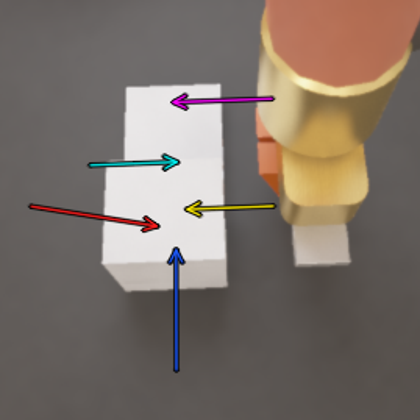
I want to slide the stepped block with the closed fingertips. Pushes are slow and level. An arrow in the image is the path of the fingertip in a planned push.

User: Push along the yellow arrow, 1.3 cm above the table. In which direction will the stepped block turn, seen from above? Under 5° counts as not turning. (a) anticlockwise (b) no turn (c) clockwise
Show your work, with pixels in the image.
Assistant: The push goes from [273, 206] to [187, 209].
In the image, it goes mostly left.
The center of mass is at [172, 203]. Projected to the push's height, it's at [174, 210].
The push's line passes through the center of mass.
Pushing left, through the center of mass, slides it with almost no turn.
Answer: b
